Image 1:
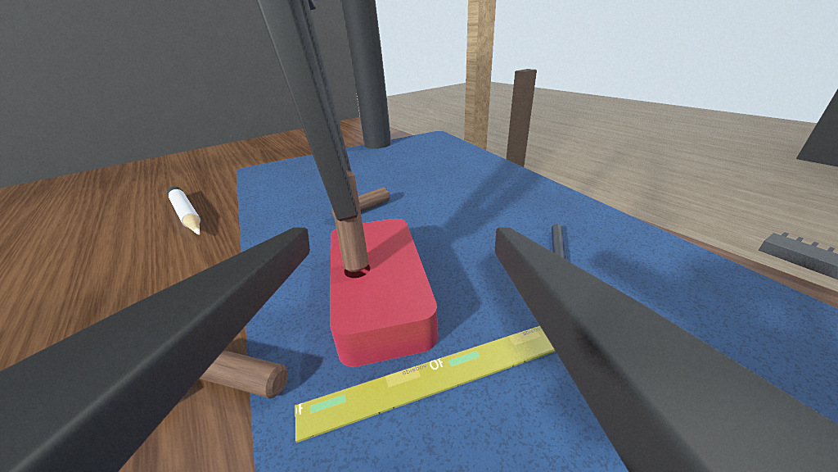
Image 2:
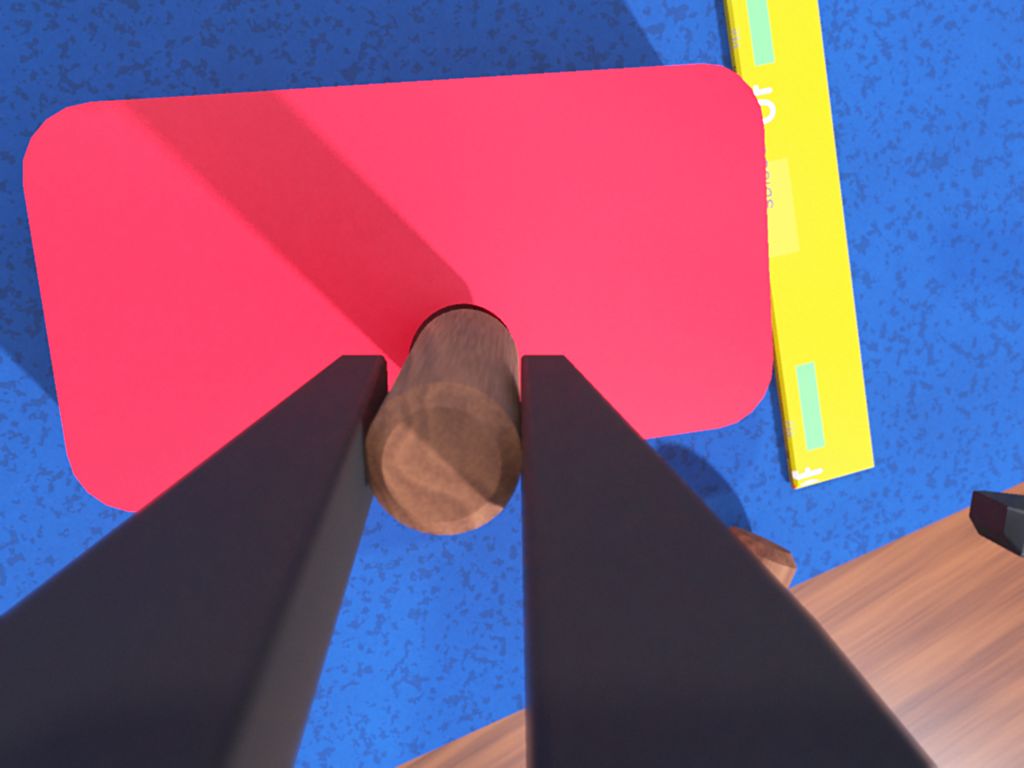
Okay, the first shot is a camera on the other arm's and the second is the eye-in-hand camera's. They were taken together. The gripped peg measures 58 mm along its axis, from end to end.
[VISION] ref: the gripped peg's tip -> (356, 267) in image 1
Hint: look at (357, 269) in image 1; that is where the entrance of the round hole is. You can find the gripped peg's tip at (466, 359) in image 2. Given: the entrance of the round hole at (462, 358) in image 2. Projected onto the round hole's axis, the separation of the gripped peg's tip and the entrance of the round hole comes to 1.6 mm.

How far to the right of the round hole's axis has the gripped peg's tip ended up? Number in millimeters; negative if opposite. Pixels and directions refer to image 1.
0.0

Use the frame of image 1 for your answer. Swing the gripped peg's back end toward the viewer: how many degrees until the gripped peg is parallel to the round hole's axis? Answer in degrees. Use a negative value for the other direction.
15

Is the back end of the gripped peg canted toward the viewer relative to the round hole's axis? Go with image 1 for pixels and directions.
no
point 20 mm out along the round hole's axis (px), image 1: (352, 242)
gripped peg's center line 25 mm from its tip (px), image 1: (350, 229)
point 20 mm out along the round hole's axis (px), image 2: (495, 380)
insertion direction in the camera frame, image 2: [-0.26, -0.17, 0.95]
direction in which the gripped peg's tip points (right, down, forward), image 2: [0.00, -0.19, 0.98]
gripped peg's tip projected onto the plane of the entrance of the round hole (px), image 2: (463, 358)
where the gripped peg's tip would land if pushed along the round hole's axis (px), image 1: (357, 269)

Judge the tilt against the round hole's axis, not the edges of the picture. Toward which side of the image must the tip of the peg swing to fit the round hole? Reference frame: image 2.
Left
